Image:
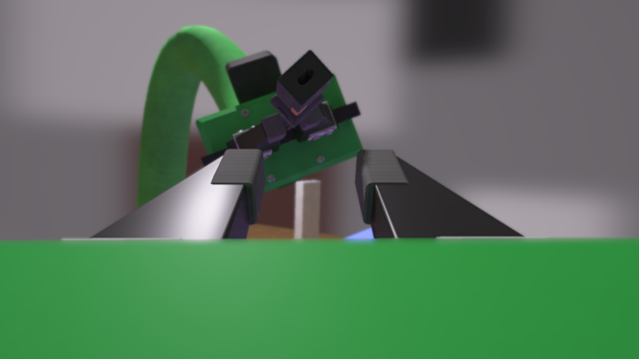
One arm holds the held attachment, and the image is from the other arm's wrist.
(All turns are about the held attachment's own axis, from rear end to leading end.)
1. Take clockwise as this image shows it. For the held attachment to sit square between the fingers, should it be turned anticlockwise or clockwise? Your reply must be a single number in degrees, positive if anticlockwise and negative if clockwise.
-23
